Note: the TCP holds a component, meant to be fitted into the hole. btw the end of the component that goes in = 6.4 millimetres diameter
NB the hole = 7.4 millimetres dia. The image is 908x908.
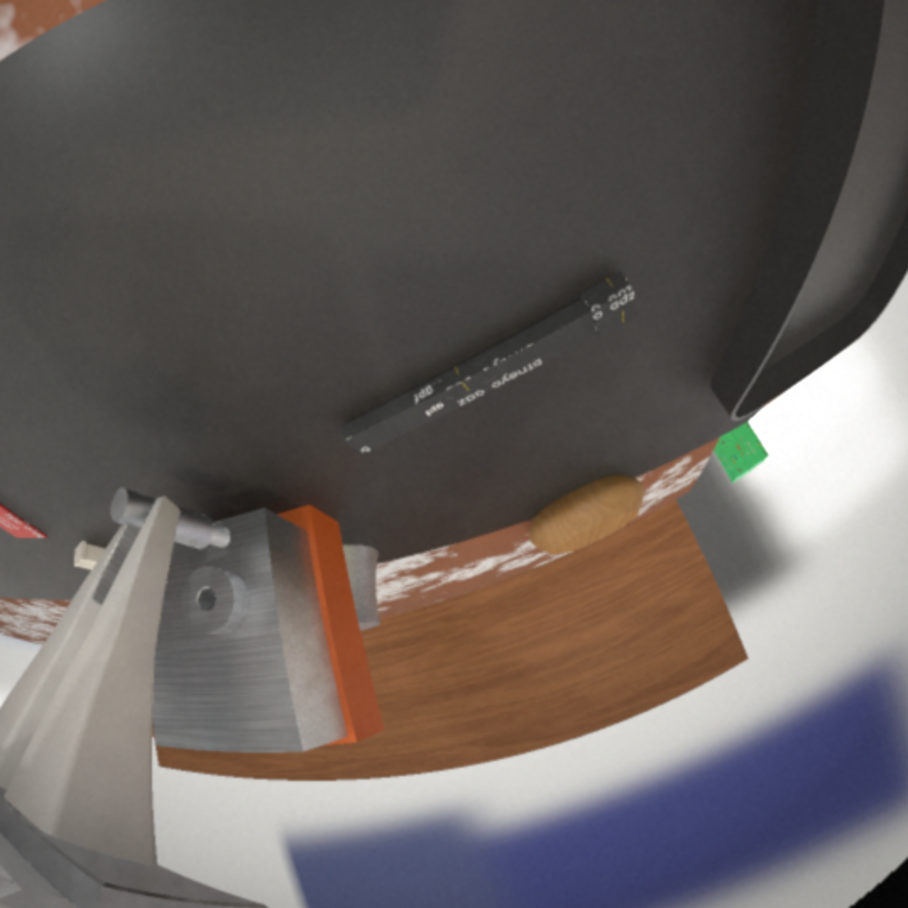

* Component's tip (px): (224, 537)
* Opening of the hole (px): (206, 599)
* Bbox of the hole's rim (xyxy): [197, 587, 215, 610]
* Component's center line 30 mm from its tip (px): (141, 512)
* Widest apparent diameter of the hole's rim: 23 px
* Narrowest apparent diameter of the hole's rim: 18 px
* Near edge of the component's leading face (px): (230, 539)
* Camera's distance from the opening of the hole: 15.0 cm
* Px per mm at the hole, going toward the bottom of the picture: 3.1
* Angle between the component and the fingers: 66°
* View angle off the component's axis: 52°

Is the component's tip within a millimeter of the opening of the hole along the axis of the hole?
Yes
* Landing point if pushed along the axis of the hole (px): (225, 538)
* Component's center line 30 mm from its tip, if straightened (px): (156, 505)

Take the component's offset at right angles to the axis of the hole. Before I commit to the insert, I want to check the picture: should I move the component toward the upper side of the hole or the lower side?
Move it toward the lower side in the picture.

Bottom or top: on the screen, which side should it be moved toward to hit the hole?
bottom

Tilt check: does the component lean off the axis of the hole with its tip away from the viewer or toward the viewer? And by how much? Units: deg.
Toward, 11°

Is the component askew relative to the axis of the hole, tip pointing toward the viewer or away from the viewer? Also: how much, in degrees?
Toward, 11°

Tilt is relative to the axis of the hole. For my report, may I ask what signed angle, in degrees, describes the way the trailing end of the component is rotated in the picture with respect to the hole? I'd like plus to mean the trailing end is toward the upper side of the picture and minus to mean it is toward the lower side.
-6°

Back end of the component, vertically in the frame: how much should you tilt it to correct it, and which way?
6°, up
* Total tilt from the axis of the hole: 12°
